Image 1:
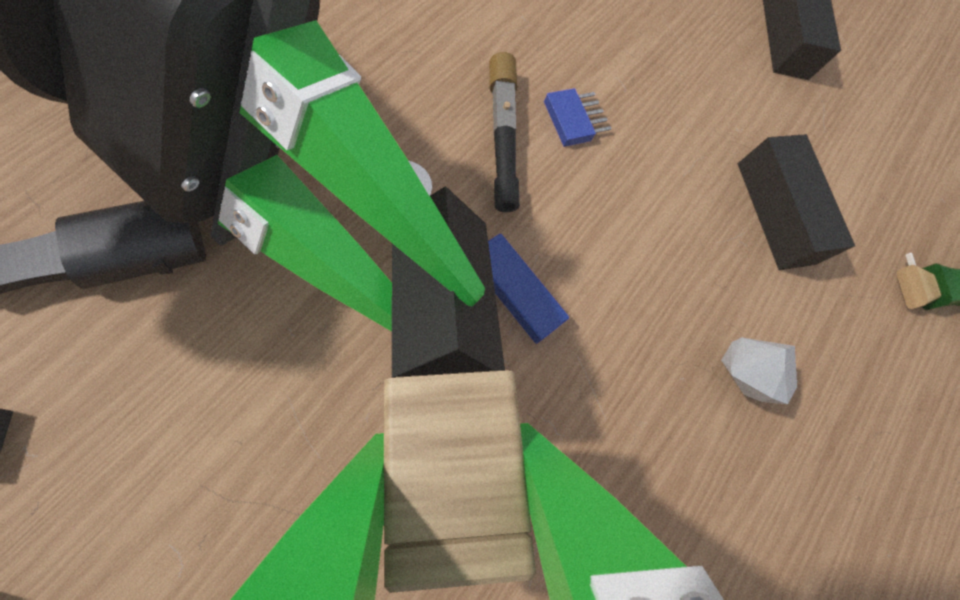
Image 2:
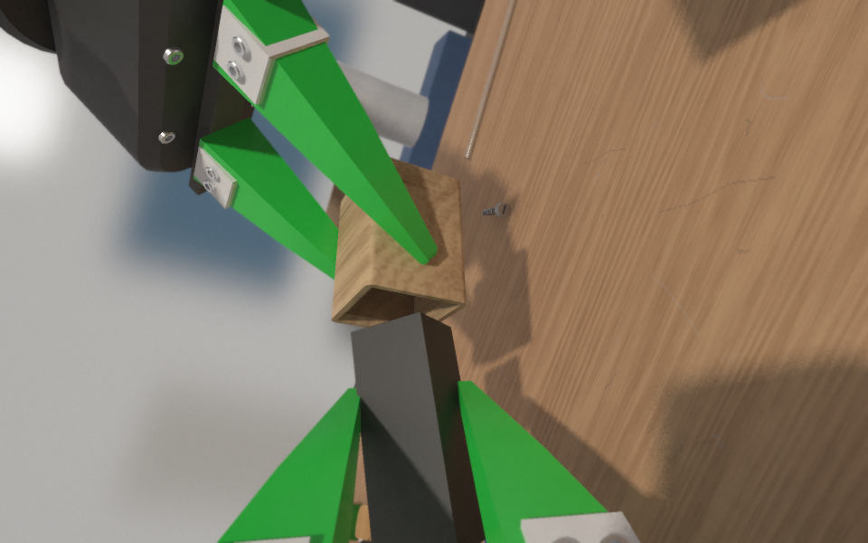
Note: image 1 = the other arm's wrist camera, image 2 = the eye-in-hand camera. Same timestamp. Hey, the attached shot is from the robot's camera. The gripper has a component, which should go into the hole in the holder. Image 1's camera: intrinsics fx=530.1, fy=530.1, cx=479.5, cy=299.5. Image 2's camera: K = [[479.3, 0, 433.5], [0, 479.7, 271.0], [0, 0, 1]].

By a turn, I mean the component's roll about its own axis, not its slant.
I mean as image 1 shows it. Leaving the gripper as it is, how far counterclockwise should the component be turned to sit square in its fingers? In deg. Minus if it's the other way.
26

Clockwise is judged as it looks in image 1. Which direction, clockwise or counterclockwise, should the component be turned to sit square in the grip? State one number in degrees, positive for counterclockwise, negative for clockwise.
26
